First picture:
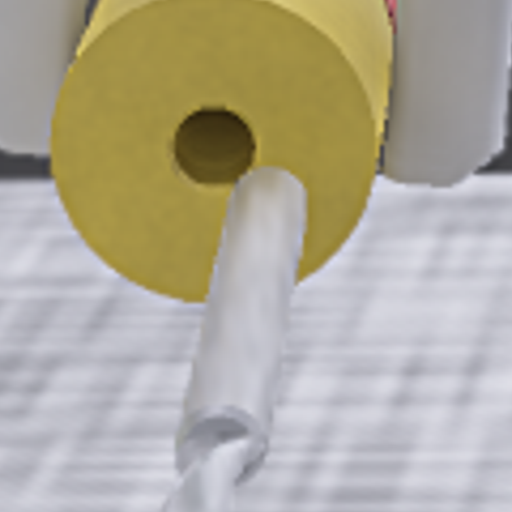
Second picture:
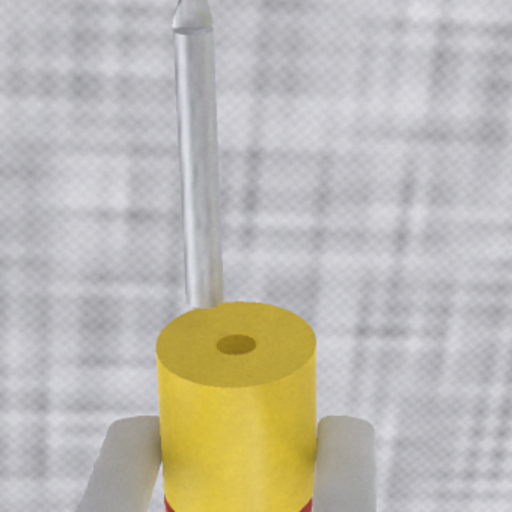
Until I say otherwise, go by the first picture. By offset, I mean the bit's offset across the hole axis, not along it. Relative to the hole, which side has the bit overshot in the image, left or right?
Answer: Right
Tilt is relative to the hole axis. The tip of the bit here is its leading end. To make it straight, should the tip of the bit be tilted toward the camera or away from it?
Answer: The tip should be tilted 2° away from the camera.
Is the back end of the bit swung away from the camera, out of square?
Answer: Yes
